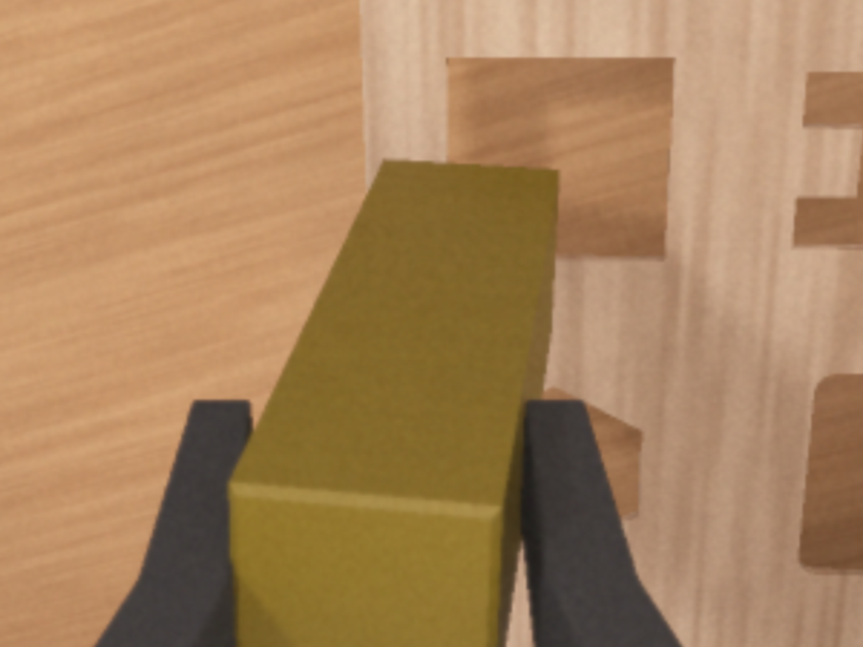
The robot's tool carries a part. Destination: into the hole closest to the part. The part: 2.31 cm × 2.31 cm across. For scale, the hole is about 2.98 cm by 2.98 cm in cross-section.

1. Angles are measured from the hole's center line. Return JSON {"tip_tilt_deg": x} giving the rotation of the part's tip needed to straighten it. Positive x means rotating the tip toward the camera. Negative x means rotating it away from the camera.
{"tip_tilt_deg": 5}
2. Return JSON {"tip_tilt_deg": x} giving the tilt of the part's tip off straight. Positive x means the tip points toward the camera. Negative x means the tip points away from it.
{"tip_tilt_deg": -5}
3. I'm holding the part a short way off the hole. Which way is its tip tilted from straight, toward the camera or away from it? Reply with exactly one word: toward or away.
away
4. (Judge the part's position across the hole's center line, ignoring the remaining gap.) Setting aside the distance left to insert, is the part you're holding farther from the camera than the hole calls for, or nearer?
Farther
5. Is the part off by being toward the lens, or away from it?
Away from the lens, 8.6 mm.
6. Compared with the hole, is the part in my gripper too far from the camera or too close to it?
It's too far from the camera.
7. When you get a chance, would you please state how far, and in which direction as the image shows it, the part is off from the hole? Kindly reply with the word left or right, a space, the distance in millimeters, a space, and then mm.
left 11.9 mm
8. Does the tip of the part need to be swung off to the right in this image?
No.
